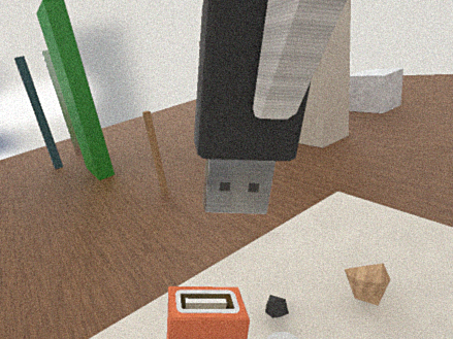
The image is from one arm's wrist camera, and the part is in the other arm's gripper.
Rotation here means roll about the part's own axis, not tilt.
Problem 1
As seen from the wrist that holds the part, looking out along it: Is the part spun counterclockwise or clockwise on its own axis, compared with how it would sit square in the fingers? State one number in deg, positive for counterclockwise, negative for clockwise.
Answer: -8.3
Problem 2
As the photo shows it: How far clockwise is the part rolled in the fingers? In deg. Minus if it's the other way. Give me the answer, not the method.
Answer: 8.3
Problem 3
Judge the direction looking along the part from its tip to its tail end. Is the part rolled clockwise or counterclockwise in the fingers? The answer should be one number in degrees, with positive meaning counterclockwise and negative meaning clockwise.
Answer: 8.3
